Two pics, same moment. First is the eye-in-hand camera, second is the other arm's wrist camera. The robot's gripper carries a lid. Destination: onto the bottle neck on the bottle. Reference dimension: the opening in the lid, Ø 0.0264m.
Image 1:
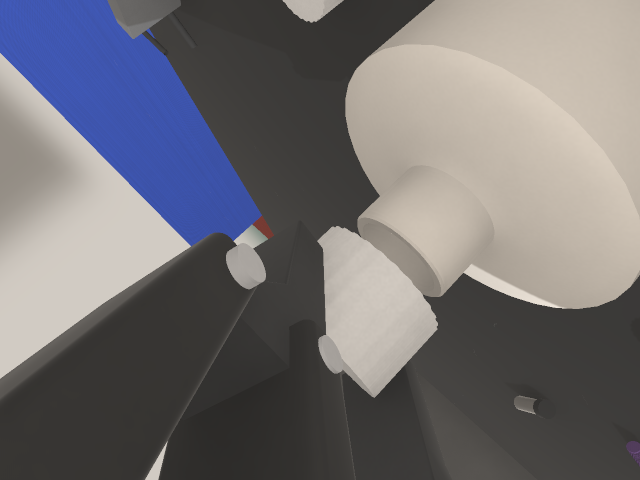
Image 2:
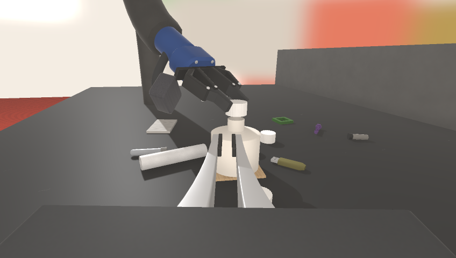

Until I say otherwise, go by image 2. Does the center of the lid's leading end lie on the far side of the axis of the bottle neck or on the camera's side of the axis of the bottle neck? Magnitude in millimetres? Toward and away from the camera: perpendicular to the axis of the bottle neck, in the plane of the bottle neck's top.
far side, 0.6 mm

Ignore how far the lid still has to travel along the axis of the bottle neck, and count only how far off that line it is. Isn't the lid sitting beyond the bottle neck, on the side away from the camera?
Yes

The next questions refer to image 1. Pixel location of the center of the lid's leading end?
(380,279)

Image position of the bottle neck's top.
(396,257)

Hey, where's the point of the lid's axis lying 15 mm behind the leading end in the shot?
(331,328)

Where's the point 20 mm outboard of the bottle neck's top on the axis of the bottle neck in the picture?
(333,323)

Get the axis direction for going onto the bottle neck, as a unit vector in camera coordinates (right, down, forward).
[0.71, -0.67, 0.21]

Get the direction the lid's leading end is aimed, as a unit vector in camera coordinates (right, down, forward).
[0.71, -0.67, 0.21]

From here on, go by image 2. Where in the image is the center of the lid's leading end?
(236,114)

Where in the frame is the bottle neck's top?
(236,118)

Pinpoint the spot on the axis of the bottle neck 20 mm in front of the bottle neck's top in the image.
(236,104)

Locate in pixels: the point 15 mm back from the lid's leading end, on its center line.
(236,103)

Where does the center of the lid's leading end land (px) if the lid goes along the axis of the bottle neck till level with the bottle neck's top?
(235,118)

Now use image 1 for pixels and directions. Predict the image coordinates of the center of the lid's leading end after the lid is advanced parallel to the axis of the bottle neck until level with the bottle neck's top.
(399,259)

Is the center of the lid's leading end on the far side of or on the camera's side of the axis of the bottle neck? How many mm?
camera's side, 0.3 mm

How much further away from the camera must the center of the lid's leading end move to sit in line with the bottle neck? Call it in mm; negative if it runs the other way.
0.3
